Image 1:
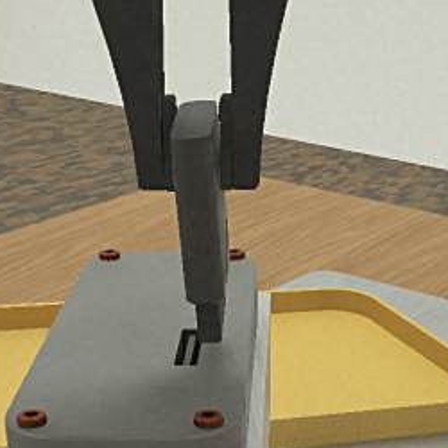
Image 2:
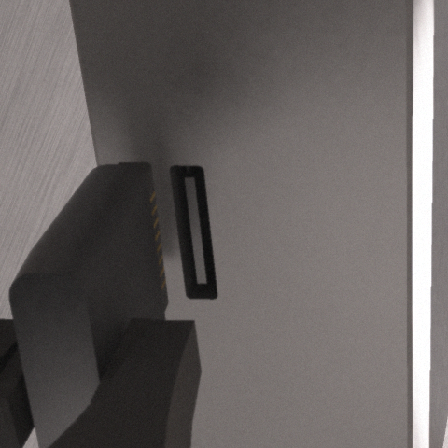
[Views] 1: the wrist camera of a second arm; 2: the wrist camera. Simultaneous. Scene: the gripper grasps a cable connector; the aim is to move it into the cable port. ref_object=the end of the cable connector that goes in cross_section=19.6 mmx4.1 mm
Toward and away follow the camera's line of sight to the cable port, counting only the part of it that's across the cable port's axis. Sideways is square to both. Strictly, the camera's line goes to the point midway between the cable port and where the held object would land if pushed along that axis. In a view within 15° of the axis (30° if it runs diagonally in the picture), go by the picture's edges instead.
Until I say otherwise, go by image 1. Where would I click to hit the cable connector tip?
(212, 321)

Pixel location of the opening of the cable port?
(189, 346)

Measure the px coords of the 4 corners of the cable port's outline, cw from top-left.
(182, 328), (204, 328), (197, 365), (173, 365)

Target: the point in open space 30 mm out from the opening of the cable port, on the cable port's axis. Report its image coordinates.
(183, 180)

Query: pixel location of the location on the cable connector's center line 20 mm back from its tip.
(202, 212)

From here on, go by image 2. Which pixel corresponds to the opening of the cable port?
(194, 234)

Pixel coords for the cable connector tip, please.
(143, 235)

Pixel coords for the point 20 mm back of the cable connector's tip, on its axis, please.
(104, 310)

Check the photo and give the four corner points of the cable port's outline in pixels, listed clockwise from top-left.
(168, 165), (203, 165), (218, 299), (186, 299)

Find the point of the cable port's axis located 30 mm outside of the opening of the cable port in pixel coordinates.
(133, 367)

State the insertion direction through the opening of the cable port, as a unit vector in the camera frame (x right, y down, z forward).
[-0.03, -0.50, 0.87]

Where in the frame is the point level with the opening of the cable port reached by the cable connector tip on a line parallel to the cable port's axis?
(155, 215)

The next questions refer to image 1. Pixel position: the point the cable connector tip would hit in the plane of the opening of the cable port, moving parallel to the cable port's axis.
(213, 351)

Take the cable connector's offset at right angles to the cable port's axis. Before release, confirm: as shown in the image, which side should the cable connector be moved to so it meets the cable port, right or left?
Left

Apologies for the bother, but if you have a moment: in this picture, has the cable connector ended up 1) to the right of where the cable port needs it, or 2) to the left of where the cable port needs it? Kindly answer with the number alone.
1

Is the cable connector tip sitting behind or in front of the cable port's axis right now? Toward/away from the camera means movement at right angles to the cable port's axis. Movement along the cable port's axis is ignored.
In front

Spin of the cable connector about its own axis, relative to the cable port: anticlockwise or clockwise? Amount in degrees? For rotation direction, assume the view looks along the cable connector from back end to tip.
0 degrees

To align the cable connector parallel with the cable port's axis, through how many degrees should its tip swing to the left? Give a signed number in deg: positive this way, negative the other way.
4

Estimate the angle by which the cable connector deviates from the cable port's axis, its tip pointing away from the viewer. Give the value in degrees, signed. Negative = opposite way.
4

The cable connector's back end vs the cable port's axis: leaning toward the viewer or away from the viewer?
Toward

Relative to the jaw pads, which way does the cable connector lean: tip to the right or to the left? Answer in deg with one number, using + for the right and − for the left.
3
